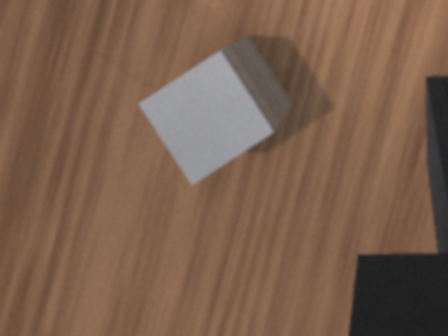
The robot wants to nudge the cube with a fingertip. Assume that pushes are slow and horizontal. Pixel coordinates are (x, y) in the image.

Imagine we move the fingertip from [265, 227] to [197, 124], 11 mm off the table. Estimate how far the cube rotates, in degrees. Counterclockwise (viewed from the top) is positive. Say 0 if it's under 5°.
-46
